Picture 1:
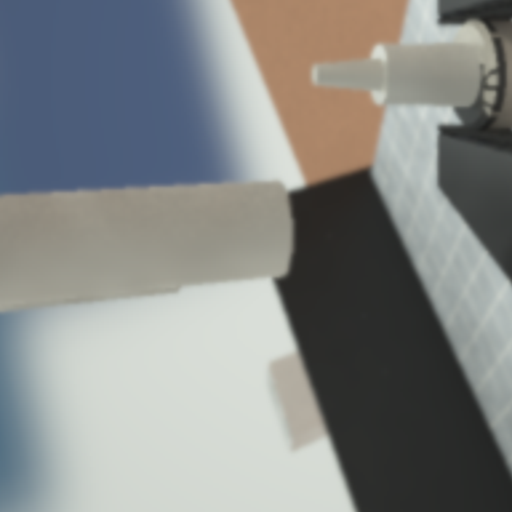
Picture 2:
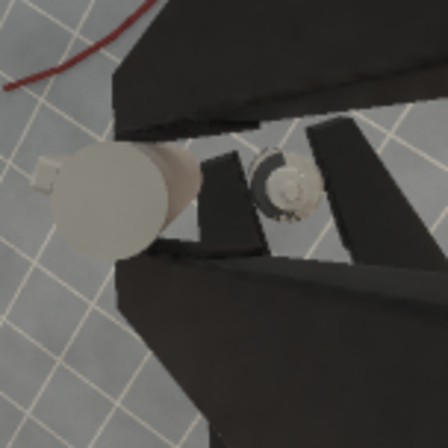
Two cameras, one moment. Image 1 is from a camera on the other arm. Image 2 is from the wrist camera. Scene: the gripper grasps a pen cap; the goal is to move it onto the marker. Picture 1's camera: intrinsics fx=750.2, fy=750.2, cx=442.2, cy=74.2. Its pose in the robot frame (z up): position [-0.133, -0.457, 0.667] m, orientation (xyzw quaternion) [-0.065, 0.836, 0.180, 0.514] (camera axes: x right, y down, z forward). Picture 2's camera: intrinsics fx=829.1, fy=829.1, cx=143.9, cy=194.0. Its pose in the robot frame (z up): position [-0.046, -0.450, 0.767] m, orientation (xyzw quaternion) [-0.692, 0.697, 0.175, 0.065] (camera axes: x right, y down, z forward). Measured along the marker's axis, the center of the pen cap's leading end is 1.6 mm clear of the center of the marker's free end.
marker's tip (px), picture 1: (314, 74)
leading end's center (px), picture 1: (282, 227)
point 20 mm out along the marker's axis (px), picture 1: (92, 74)
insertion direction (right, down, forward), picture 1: [0.92, 0.00, 0.39]
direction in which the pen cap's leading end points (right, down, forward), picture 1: [0.92, 0.00, 0.39]
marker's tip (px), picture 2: (292, 193)
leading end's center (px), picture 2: (166, 178)
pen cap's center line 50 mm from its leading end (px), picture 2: (109, 201)
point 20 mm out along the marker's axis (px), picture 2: (300, 202)
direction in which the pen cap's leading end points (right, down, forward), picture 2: [0.13, -0.06, 0.99]
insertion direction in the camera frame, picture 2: [0.13, -0.06, 0.99]
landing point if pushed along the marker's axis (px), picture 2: (167, 177)
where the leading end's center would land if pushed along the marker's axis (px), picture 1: (298, 226)
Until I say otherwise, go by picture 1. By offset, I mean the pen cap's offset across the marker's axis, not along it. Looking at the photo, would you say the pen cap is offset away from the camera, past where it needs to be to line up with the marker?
Yes
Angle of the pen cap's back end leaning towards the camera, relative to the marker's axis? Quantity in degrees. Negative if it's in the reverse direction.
0
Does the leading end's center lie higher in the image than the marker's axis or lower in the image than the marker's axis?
lower
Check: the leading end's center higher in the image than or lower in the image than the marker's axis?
lower
